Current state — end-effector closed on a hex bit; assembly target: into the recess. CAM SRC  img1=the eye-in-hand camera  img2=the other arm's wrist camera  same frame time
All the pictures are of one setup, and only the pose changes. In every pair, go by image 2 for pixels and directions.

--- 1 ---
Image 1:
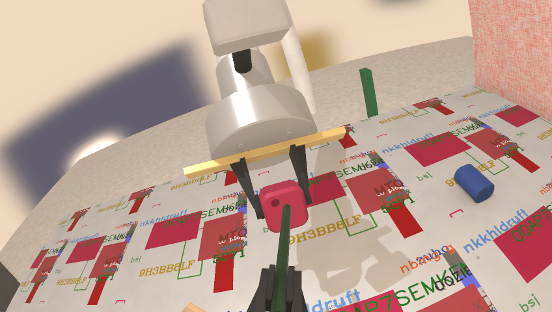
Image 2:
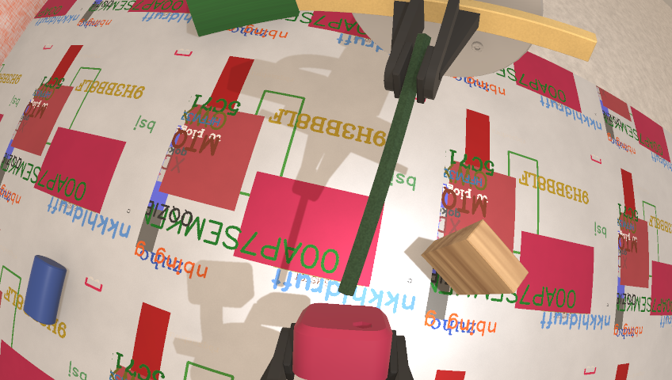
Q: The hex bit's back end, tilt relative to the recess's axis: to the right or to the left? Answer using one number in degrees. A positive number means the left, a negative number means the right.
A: -15
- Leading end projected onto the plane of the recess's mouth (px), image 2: [343, 322]
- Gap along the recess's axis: 9 mm

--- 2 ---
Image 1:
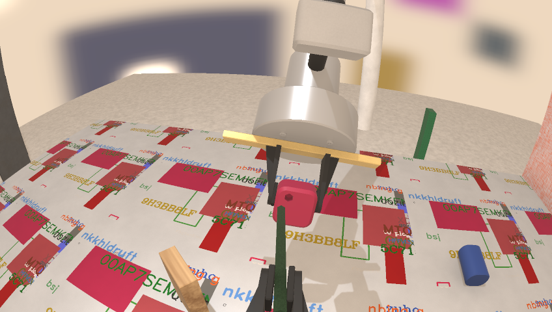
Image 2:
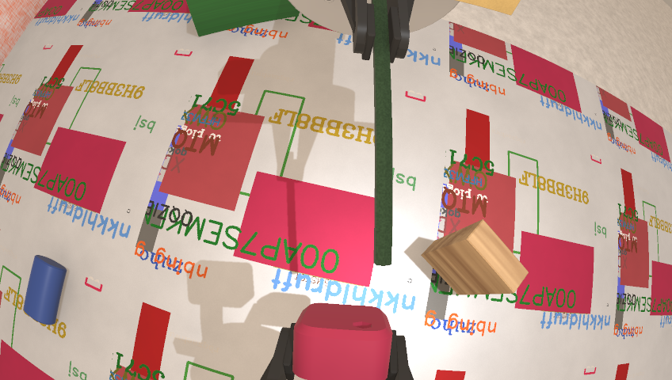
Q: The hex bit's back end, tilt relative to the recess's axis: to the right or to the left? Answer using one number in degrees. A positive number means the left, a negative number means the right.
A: 3
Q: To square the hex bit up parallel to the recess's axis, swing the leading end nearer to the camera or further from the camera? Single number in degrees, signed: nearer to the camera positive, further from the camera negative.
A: 2
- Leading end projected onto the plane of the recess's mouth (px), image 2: [377, 325]
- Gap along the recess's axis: 18 mm

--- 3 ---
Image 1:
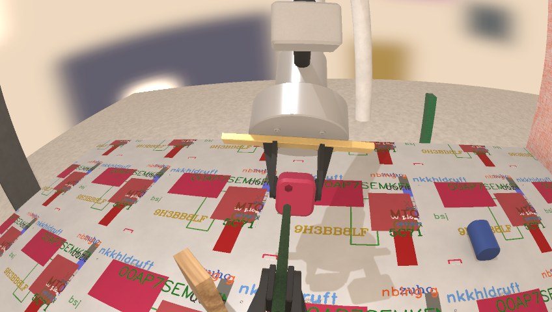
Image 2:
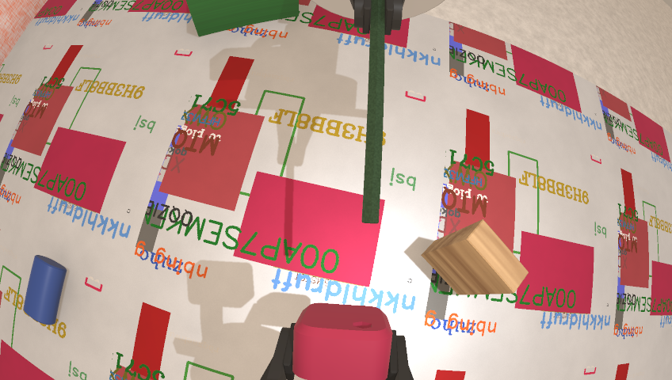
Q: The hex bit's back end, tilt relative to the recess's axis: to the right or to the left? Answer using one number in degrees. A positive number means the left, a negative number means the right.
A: 0
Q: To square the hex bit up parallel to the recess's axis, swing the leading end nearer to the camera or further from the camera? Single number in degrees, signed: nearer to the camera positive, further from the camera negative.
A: 0
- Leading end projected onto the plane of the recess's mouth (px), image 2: [362, 324]
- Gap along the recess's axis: 29 mm

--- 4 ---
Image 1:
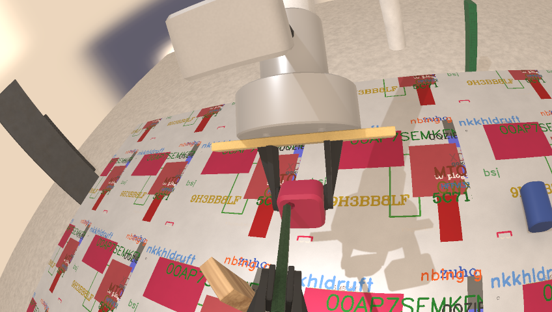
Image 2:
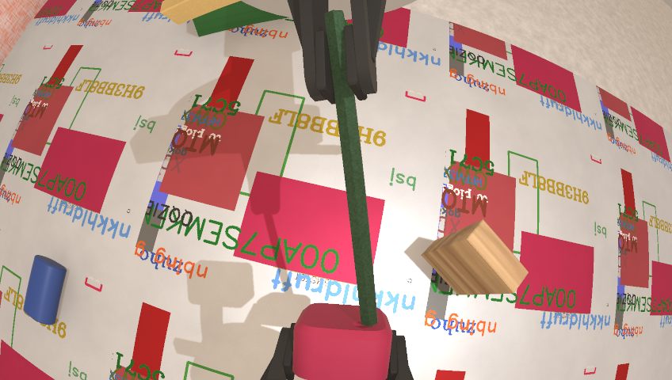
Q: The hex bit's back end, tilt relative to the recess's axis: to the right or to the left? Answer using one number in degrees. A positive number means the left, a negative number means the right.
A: 8
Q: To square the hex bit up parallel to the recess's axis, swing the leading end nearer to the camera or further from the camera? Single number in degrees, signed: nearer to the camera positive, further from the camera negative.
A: 17
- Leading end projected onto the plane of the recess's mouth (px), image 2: [369, 324]
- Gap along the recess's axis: 1 mm

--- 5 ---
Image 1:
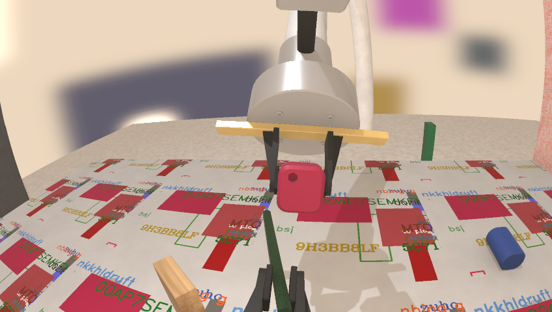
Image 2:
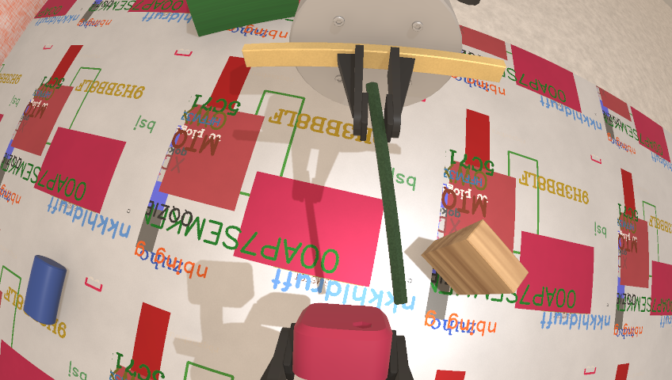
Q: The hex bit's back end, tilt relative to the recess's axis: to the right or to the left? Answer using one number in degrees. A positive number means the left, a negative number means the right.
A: 10
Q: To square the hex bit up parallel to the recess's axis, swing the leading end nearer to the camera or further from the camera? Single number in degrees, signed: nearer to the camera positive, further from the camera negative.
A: -3
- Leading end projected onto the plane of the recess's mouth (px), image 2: [400, 305]
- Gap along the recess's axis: 1 mm
